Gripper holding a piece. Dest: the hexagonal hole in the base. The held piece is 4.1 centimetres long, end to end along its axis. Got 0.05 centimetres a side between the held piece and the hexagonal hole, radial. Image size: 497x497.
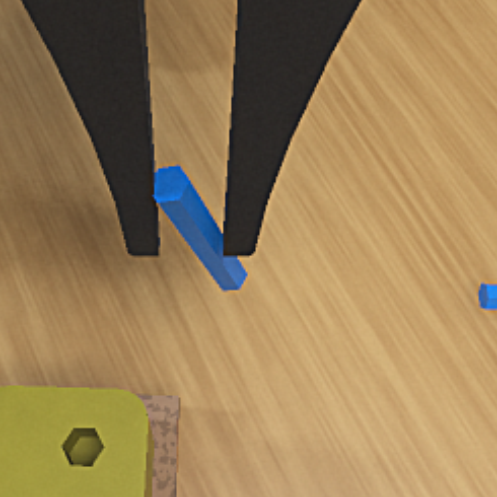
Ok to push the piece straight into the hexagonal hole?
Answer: Not yet. Tilt the piece's top 16.4 degrees right, pivoting on its tip. Shift the piece 33.6 mm left and 28.7 mm toward the camera. Then push it straight in.
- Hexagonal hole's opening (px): (82, 446)
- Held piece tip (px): (230, 276)
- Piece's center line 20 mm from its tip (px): (204, 237)
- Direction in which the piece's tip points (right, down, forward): [0.28, 0.40, 0.87]
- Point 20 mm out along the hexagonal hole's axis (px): (67, 426)

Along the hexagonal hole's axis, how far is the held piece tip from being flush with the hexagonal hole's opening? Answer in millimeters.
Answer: Hard to tell from nearly end-on: probably 0 to 7 mm. A side view would settle it.
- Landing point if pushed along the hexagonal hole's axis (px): (229, 284)
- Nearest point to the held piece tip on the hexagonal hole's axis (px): (79, 442)
